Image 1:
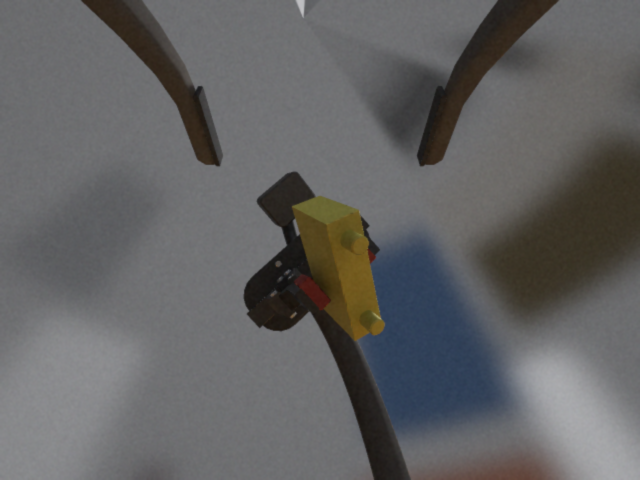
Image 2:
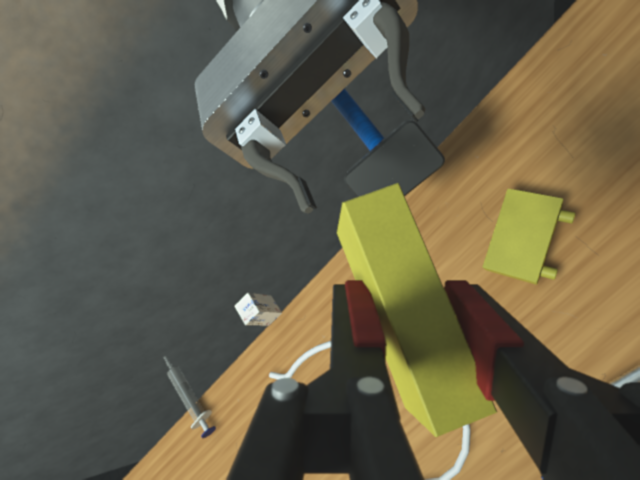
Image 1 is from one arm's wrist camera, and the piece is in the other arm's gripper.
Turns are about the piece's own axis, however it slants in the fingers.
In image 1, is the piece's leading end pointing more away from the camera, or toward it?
Toward

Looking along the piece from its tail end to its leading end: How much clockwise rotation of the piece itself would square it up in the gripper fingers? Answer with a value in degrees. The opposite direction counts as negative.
+20
